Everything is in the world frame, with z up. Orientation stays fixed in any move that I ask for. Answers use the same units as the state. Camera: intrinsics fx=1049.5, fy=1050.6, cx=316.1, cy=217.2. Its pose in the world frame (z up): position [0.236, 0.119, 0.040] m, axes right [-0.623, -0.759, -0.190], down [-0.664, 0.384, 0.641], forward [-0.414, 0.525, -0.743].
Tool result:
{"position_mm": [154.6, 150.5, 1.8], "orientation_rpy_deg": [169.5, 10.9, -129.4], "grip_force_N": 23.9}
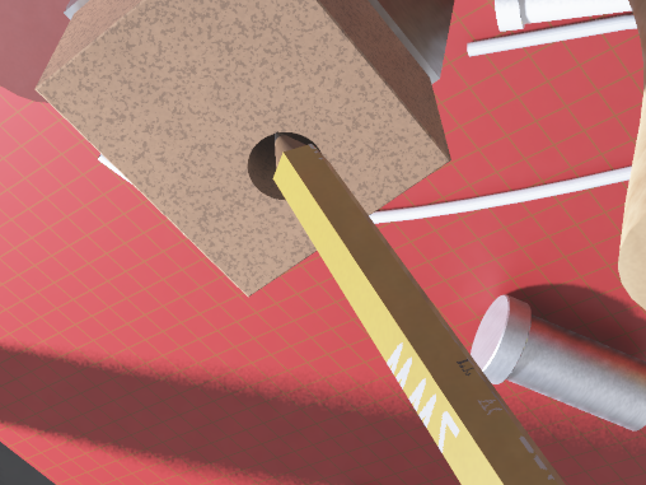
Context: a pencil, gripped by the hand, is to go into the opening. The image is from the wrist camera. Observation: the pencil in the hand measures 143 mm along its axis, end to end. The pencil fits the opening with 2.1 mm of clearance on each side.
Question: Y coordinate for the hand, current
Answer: 150.5 mm

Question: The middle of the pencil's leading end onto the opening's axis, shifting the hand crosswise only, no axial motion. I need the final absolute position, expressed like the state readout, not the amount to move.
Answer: [146.5, 155.3, 3.1]
